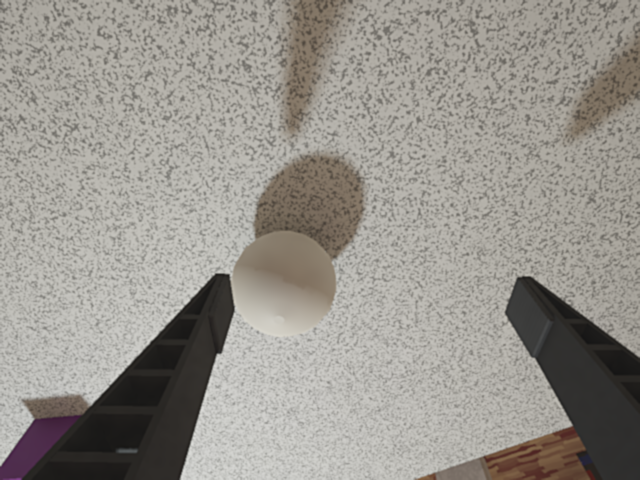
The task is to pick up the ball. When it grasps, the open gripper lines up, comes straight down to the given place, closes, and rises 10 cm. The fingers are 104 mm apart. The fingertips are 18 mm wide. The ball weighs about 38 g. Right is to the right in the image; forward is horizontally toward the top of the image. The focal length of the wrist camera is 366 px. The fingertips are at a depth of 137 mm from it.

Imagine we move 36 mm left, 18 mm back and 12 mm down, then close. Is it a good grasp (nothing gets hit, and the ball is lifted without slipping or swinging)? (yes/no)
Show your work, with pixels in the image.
Open fingertips: (161, 306) and (402, 309)
Their height above the table: 43 mm
Way in: clear.
The fingers overlap it by 6 mm from their tips.
They meet a corner or a slope.
That's too steep for friction to hold.
Answer: no

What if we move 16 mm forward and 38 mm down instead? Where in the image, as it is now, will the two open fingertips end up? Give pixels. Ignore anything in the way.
(246, 208) and (482, 210)

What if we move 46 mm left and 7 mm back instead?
(116, 305) and (384, 308)
